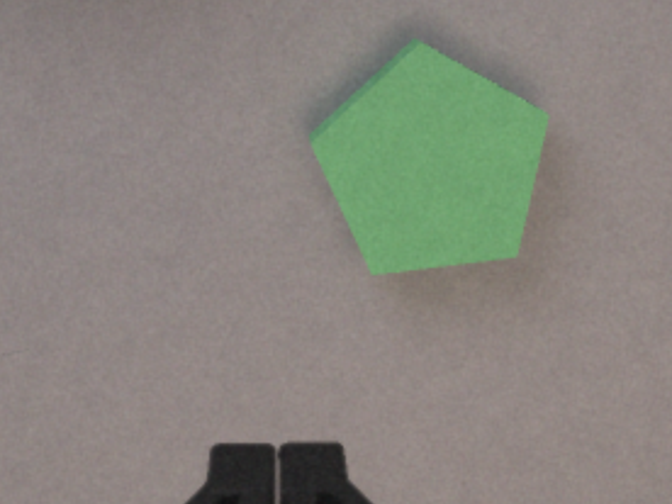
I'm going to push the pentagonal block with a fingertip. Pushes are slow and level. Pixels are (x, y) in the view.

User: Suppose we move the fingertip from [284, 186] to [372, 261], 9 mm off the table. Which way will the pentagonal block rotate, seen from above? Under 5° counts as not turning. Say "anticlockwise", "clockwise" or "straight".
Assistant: anticlockwise
